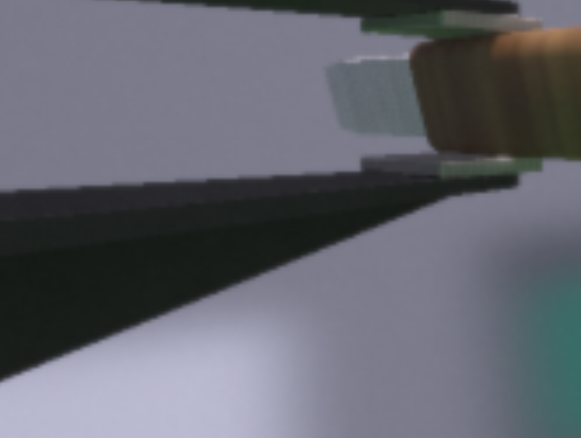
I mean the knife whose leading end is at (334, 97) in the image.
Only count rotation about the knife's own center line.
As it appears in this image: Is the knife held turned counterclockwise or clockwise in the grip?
Counterclockwise
